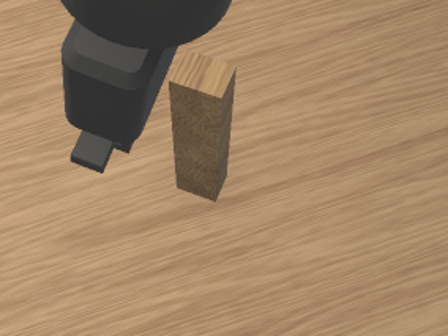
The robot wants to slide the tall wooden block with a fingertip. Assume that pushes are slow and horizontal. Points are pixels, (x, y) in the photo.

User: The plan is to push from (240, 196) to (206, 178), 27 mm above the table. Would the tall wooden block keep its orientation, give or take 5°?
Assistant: No.
